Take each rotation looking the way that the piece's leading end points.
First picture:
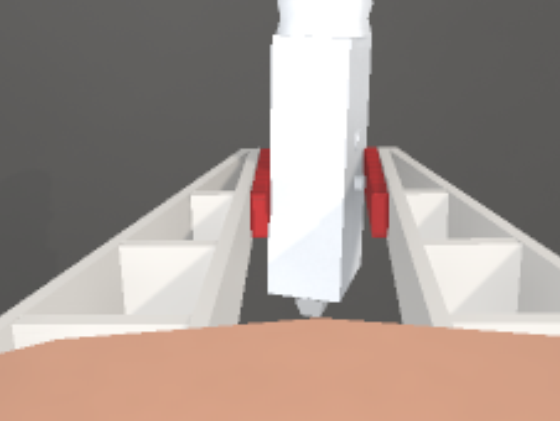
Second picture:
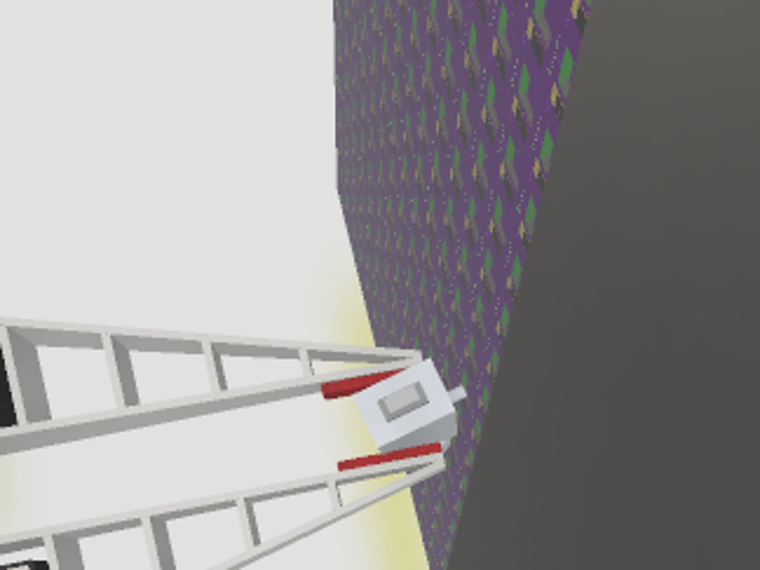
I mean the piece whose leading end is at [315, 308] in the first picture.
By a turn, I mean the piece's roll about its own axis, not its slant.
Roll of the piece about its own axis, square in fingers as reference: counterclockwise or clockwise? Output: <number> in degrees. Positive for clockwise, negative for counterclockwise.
14
